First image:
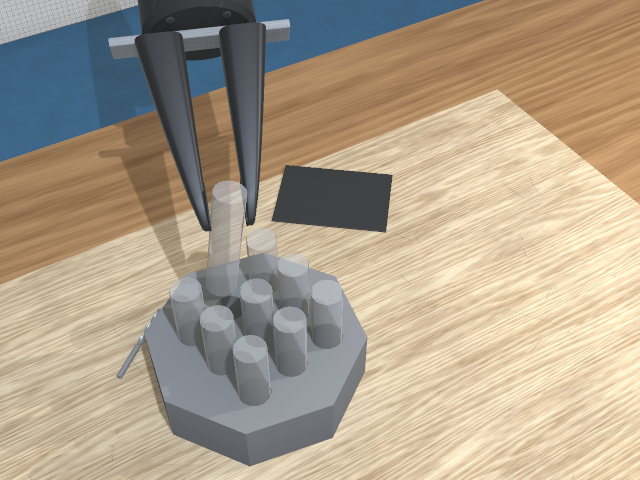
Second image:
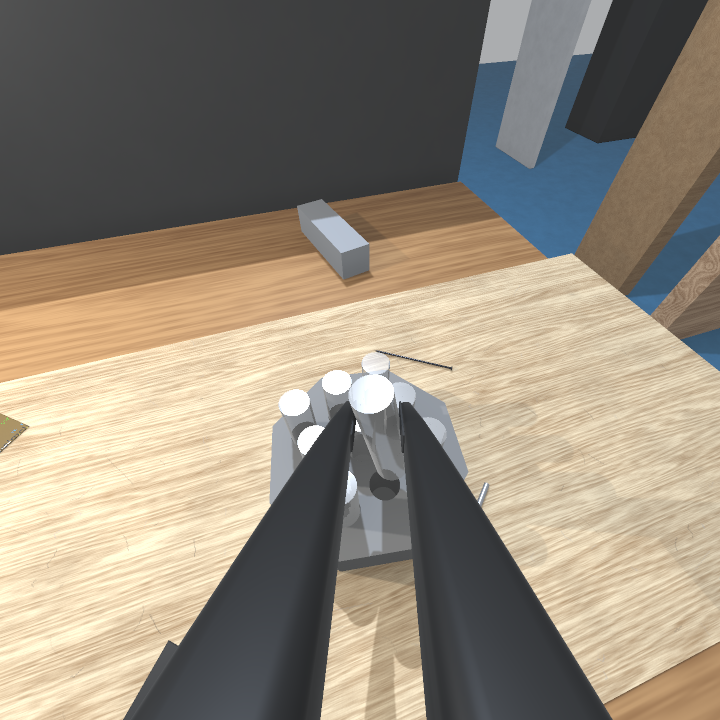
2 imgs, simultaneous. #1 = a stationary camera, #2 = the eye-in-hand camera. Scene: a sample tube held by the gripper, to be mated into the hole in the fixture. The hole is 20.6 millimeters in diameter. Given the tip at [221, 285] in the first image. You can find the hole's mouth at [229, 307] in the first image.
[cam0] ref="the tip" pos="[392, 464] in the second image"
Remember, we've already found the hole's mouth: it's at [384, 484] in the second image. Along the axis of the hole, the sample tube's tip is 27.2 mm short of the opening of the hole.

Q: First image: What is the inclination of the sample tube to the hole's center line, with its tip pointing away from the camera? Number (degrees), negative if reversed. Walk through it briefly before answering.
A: If it were straight, the sample tube would be seen about 41° from end-on
It's seen about 42° from end-on
Its top leans 42 - 41 = 1° away from the camera, so its tip points towards the camera
Final answer: -1
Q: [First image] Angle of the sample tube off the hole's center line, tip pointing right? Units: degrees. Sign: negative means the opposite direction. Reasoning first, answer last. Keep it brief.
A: Tip at [221, 285]
50 mm back along its center line: [226, 230]
If it were straight, that would be at [213, 231]
The difference has a component of 12.8 px right
At about 1.69 px/mm, that's 12.8 / 1.69 = 7.6 mm
Its top leans asin(7.6 / 50) = 9° that way, so its tip points left
Final answer: -9
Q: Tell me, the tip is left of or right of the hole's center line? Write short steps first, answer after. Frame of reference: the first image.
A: Tip at [221, 285], hole at [229, 307]
Gap along the axis ≈ 27.2 mm
Pushed straight in, it lands at [224, 312]
Its miss has a component of 5.8 px left
Scale that way ≈ 1.51 px/mm
Offset = 5.8 / 1.51 = 3.8 mm
Final answer: Left
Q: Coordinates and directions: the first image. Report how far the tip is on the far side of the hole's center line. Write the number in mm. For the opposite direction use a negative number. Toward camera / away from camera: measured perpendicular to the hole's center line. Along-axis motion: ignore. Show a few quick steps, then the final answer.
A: The first image: tip at [221, 285], hole at [229, 307]
The second image: tip at [392, 464], hole at [384, 484]
Let g be the gap along the axis, d the offset away from the first image's camera, and s the offset to the right in the first image
s ≈ -3.8 mm
In the first image it looks 14.8 mm out along the axis: 0.63 g + 0.78 d = 14.8
In the second image it looks 11.7 mm out along the axis: 0.32 g - 0.95 d - 0.05 s = 11.7
Solving: g = 27.2 mm, d = -3.0 mm
Final answer: -3.0
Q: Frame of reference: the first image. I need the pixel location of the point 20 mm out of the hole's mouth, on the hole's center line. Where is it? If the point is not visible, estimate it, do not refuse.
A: [227, 288]
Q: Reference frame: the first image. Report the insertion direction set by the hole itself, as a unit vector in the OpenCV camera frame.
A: [0.00, 0.69, 0.73]
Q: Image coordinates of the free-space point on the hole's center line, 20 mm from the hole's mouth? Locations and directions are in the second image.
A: [385, 473]
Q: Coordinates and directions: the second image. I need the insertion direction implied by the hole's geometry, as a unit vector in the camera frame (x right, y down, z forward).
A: [0.01, 0.64, 0.77]
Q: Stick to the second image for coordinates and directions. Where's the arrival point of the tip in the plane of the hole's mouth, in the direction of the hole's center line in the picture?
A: [390, 480]
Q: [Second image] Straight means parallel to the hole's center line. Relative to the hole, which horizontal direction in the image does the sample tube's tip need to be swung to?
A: Left
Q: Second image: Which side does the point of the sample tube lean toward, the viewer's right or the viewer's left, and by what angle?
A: The viewer's right, 9°
